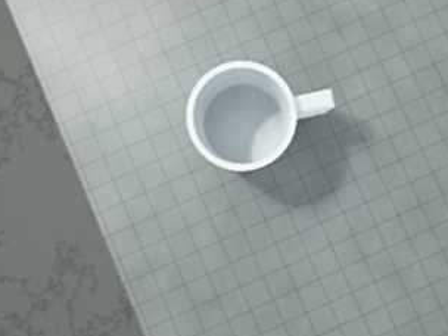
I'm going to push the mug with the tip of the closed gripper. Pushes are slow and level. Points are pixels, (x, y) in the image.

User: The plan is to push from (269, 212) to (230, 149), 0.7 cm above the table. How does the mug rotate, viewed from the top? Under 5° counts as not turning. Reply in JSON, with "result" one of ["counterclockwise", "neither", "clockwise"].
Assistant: {"result": "clockwise"}
